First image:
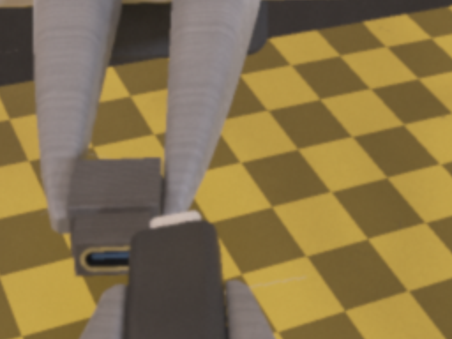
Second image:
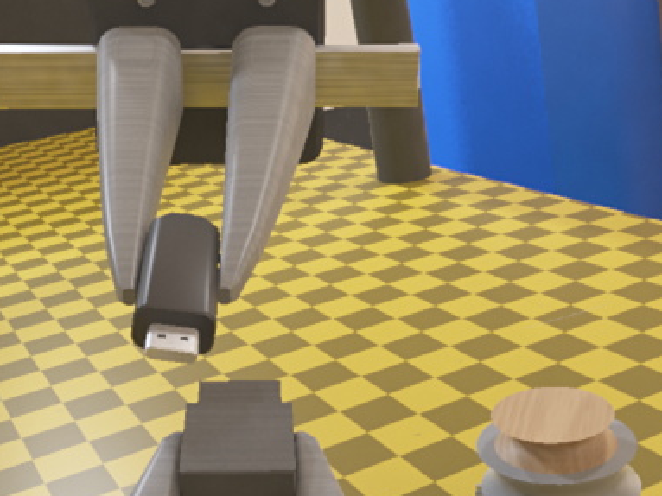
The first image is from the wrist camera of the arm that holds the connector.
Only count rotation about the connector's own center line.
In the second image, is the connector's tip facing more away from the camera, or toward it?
toward
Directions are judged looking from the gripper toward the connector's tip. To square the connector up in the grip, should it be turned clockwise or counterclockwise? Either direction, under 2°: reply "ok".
clockwise
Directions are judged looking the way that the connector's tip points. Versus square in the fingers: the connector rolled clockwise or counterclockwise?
counterclockwise
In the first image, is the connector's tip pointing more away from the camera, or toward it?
away
